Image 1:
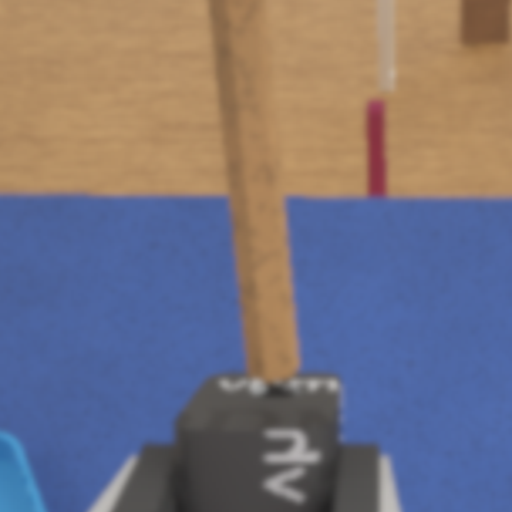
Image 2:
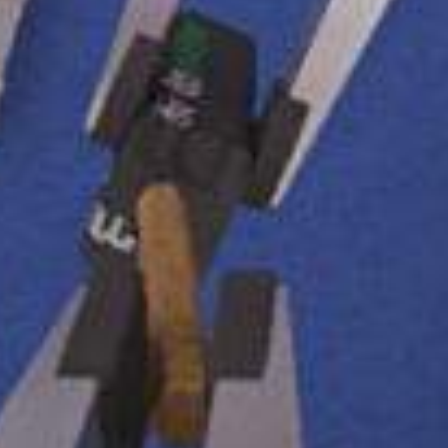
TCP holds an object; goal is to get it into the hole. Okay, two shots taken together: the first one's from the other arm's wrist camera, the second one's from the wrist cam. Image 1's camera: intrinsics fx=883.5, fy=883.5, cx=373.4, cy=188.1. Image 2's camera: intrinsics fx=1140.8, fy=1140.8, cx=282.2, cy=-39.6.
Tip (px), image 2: (160,203)
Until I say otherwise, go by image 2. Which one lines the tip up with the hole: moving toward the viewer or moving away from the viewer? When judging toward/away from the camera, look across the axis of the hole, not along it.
Away
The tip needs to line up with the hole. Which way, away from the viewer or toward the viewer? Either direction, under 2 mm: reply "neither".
Away
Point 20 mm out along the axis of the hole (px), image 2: (136,283)
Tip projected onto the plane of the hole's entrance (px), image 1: (274,402)
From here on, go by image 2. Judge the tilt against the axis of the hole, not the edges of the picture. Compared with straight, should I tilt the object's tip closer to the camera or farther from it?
Closer to the camera.
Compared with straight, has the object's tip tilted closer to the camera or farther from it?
Farther from the camera.
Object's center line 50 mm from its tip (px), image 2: (173,324)
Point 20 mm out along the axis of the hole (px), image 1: (276,258)
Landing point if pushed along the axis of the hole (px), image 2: (162,193)
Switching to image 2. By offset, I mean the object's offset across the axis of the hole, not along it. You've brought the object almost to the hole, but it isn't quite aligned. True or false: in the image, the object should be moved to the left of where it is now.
True
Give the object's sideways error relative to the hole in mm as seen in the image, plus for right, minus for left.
+0.8 mm
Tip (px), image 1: (274,373)
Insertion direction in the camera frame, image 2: [-0.01, -0.21, 0.98]
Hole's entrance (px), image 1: (276,390)
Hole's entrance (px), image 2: (150,226)
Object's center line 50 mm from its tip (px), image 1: (239,20)
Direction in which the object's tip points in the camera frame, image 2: [-0.14, -0.09, 0.99]
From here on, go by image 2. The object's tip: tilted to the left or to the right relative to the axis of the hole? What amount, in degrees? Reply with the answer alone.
Left, 6 degrees
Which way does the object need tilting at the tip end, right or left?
Right
